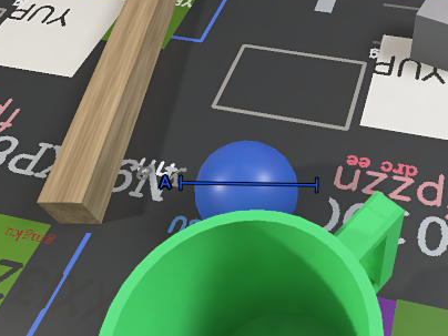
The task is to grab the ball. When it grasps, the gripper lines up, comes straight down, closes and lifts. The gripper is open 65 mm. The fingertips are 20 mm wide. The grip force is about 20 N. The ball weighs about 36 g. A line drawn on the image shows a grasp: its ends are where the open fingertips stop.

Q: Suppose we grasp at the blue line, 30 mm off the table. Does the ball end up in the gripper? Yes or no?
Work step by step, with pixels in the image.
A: Open fingertips: (180, 182) and (316, 185)
Way in: clear.
The fingers overlap it by 19 mm from their tips.
Width at the pads: 47 mm
Once gripped, the pads press on it about 10° from head-on.
Weight: about 36 g
Center of mass: (247, 191), 1 mm horizontally from the middle of where it's gripped
The pads can hold that.
Answer: Yes
